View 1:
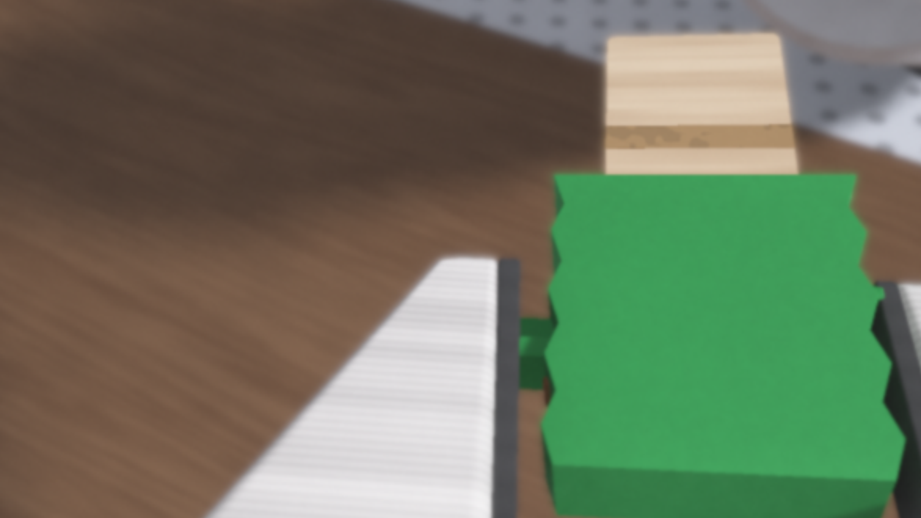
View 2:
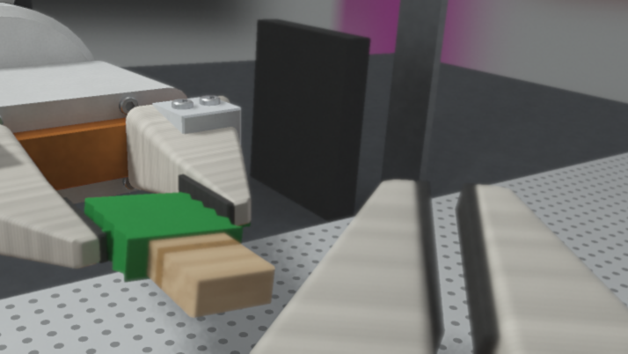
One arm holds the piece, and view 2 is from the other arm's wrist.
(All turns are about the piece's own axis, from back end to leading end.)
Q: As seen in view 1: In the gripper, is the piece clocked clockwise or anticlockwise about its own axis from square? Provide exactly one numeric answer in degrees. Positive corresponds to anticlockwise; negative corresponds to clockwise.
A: 8

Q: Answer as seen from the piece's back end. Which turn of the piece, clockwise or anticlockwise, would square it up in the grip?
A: Clockwise

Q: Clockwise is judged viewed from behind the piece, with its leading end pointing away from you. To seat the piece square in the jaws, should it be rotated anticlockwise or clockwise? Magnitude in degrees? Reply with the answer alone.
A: Clockwise, 8°

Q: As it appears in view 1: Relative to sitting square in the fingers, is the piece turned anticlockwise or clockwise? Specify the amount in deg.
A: Anticlockwise, 8°

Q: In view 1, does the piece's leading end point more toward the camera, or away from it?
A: Away
